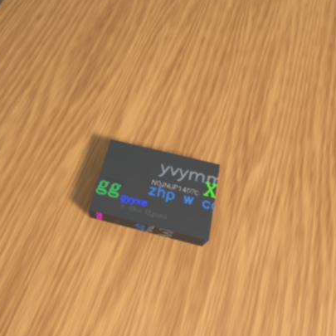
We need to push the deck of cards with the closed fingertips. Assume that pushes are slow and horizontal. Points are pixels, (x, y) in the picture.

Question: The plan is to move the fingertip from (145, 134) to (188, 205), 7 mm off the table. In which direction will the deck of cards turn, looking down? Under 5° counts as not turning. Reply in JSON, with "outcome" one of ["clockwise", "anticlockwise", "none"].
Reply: {"outcome": "clockwise"}
